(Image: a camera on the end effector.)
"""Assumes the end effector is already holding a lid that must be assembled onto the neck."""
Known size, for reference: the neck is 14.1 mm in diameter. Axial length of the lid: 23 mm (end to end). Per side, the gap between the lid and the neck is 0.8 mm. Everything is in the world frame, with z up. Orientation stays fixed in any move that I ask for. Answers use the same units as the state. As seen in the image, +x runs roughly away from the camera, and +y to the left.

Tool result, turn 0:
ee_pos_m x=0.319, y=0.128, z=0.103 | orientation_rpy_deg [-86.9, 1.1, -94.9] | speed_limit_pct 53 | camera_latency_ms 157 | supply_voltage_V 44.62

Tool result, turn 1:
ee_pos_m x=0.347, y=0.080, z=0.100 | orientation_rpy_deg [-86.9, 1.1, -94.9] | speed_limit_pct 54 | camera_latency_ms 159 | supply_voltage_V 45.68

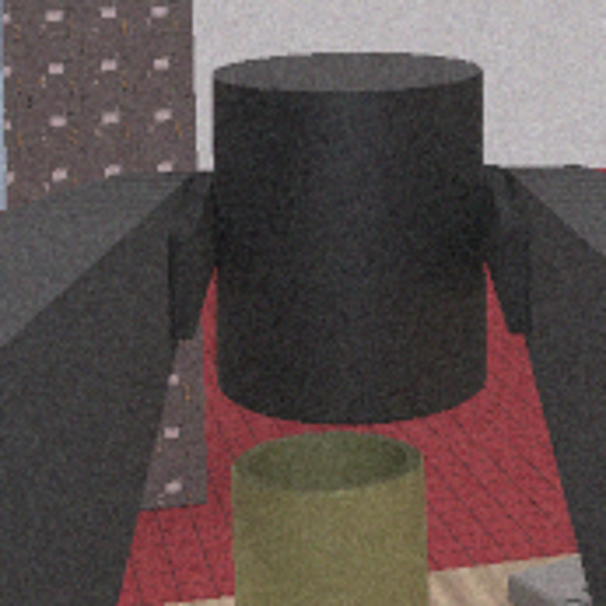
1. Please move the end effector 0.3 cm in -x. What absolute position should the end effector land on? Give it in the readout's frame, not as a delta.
x=0.344, y=0.080, z=0.100

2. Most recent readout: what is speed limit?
54%

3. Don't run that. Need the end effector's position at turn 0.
x=0.319, y=0.128, z=0.103

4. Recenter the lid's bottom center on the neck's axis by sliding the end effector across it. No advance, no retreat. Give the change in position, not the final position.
x=-0.004, y=0.002, z=0.000
